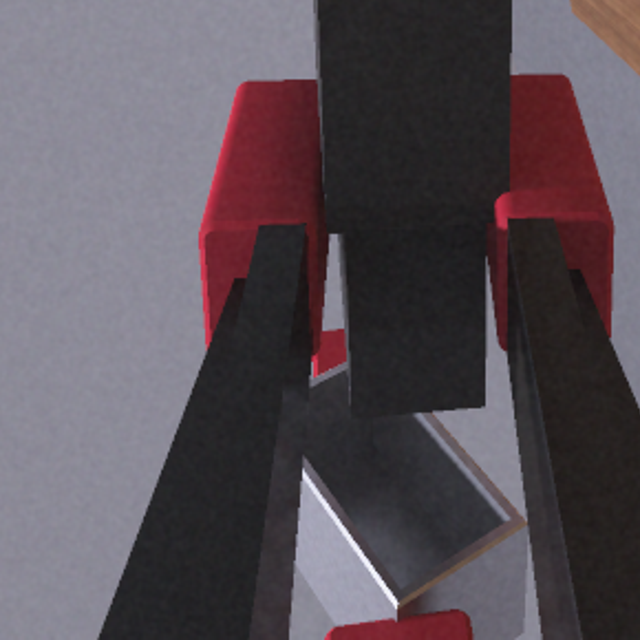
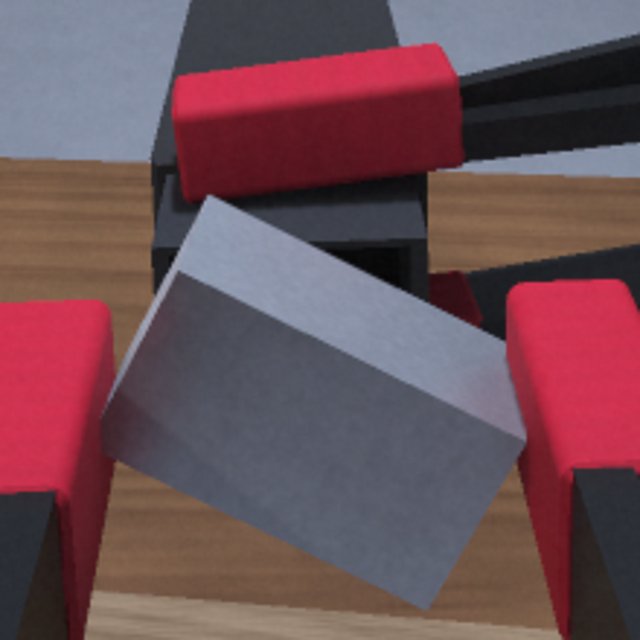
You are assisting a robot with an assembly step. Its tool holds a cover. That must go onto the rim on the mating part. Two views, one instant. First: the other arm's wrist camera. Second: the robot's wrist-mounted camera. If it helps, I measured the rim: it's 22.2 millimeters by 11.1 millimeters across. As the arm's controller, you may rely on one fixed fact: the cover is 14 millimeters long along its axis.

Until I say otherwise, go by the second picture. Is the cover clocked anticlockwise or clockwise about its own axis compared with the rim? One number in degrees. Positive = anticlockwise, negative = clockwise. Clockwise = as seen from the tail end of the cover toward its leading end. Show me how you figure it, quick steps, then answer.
Across its leading end, its midline runs from (167, 273) to (472, 423)
Matched to the rim, that would run from (151, 349) to (492, 348)
So it's rolled about 28° clockwise
=> -28

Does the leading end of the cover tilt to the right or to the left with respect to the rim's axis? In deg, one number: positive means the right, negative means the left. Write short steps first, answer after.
Leading end at (320, 348)
10 mm back along its center line: (310, 412)
If it were straight, that would be at (323, 412)
The difference has a component of 13.5 px to the left
At about 14.94 px/mm, that's 13.5 / 14.94 = 0.9 mm
Its tail end leans asin(0.9 / 10) = 5° that way, so its leading end points to the right
=> +5

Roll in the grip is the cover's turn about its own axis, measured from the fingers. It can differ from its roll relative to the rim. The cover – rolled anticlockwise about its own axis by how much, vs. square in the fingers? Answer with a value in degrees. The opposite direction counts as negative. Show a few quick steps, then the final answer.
Across its leading end, its midline runs from (167, 273) to (472, 423)
Square in the fingers, that would run from (151, 349) to (492, 348)
So it's rolled about 28° clockwise
=> -28

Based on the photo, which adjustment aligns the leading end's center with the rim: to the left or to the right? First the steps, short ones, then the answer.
Leading end at (320, 348), rim at (292, 307)
Gap along the axis ≈ 13.2 mm
Pushed straight on, it lands at (317, 279)
Its miss has a component of 26.4 px to the right
Scale that way ≈ 12.41 px/mm
Offset = 26.4 / 12.41 = 2.1 mm
=> Left

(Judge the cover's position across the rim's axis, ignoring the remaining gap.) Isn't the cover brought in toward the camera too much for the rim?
Yes

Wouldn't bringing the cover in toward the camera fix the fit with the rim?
No
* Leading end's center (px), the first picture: (384, 461)
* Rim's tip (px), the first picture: (405, 323)
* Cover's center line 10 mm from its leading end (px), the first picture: (385, 537)
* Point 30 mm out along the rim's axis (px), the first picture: (409, 580)
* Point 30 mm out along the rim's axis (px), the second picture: (293, 497)
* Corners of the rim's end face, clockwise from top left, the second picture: (150, 248), (427, 237), (429, 365), (158, 376)
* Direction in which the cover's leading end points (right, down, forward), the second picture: [0.05, -0.23, 0.97]
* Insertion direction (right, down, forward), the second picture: [-0.04, -0.22, 0.97]
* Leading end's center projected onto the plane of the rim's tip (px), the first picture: (381, 342)

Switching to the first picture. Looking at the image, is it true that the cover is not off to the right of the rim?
Yes

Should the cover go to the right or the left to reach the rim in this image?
The right
